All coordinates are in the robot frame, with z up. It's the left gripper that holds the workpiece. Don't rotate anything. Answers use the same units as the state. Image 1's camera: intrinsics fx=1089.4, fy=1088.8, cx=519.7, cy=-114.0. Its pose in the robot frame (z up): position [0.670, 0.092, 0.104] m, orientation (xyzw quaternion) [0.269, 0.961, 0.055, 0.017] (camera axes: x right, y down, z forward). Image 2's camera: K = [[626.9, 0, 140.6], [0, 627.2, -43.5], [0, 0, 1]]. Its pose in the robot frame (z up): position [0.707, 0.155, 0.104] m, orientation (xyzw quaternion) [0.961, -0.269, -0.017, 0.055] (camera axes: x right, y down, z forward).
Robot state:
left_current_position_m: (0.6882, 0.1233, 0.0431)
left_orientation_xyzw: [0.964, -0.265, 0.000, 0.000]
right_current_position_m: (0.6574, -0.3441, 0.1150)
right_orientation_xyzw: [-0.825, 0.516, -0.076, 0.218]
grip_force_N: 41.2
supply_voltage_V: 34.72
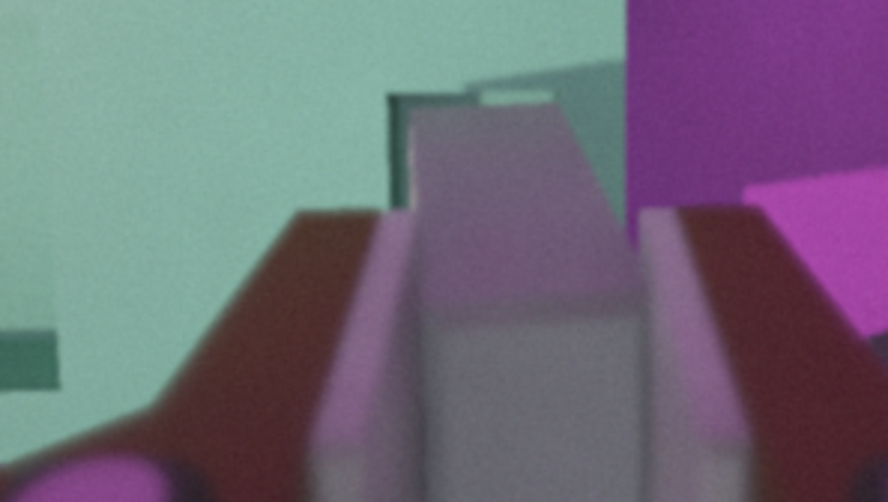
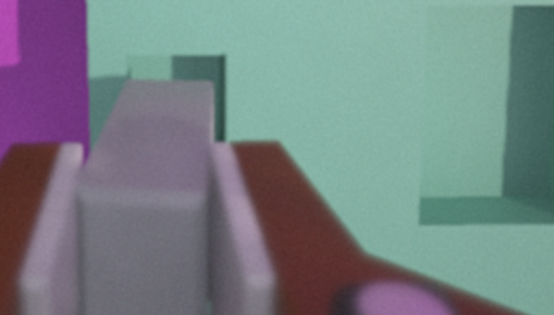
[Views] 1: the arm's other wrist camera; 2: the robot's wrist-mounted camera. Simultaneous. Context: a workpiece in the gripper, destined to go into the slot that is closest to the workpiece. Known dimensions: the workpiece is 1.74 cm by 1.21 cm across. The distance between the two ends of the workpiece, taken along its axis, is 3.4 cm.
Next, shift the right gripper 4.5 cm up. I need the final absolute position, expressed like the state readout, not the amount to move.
(0.6574, -0.3441, 0.1600)
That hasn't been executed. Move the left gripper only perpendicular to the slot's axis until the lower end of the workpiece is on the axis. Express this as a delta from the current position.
(0.0016, 0.0006, 0.0000)
